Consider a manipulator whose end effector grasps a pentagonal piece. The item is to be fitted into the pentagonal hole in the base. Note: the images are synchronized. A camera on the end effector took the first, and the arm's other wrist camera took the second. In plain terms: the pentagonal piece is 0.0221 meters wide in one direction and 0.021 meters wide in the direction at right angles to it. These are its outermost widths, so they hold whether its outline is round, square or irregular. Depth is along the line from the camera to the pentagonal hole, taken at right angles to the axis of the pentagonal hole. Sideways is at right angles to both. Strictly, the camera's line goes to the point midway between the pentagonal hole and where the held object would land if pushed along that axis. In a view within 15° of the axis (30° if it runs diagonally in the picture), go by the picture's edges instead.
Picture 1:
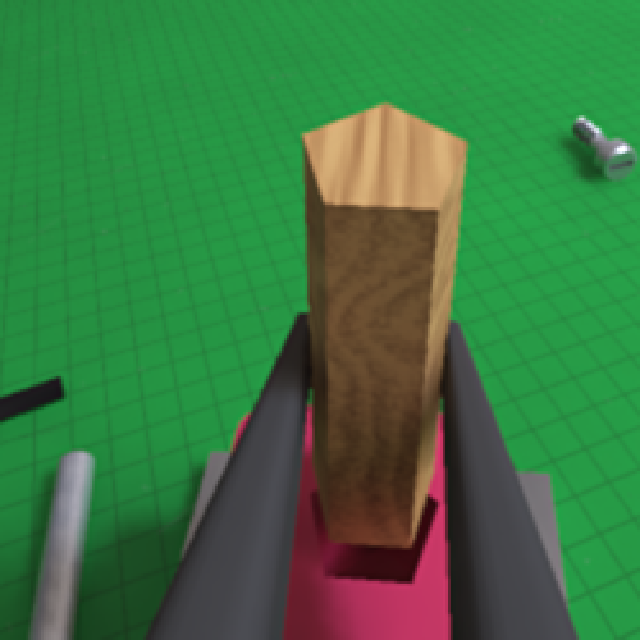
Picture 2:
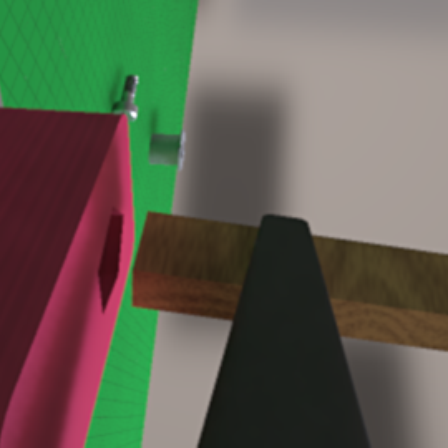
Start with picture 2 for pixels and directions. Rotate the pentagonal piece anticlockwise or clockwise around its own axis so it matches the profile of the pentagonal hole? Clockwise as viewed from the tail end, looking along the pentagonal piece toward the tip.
clockwise
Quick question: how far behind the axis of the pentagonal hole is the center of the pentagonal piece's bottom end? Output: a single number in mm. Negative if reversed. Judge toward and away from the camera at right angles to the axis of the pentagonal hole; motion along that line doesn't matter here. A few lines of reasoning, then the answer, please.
Picture 2: tip at x=143, y=253, pentagonal hole at x=111, y=255
Picture 1: tip at x=372, y=488, pentagonal hole at x=372, y=519
Let g be the gap along the axis, d the offset away from picture 2's camera, and s the offset downward in picture 2
s ≈ -0.8 mm
In picture 2 it looks 7.2 mm out along the axis: 0.98 g + 0.2 d = 7.2
In picture 1 it looks 0.2 mm across the axis (right is positive): 0.85 d + 0.53 s = 0.2
Solving: g = 7.2 mm, d = 0.7 mm
=> 0.7
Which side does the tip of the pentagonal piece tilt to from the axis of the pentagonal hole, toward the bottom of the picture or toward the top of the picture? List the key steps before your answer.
Tip at x=143, y=253
50 mm back along its center line: x=346, y=282
If it were straight, that would be at x=346, y=263
The difference has a component of 19.8 px toward the bottom of the picture
At about 4.46 px/mm, that's 19.8 / 4.46 = 4.4 mm
Its tail end leans asin(4.4 / 50) = 5° that way, so its tip points toward the top of the picture
=> up
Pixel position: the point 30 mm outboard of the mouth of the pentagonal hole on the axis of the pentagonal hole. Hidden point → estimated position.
x=236, y=261
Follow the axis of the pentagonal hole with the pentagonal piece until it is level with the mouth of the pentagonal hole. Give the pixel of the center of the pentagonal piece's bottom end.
x=113, y=252
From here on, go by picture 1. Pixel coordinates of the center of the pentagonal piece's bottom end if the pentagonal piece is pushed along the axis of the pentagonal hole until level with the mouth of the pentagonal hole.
x=373, y=513
